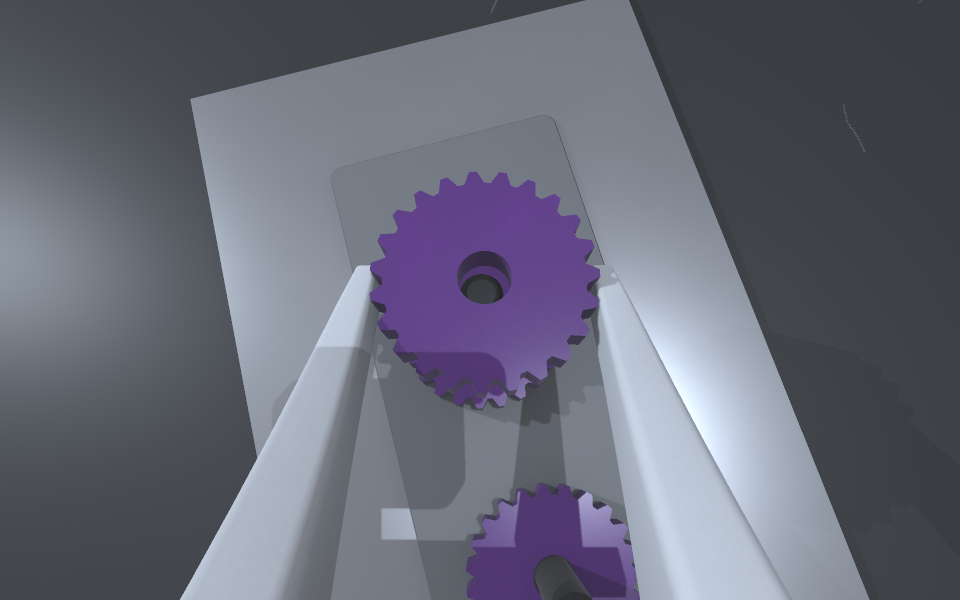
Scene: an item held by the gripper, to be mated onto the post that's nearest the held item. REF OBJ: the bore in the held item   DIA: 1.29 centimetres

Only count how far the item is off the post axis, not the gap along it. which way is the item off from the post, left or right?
right
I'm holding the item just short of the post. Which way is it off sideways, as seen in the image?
Right.
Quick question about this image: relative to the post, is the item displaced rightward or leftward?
It's displaced rightward.
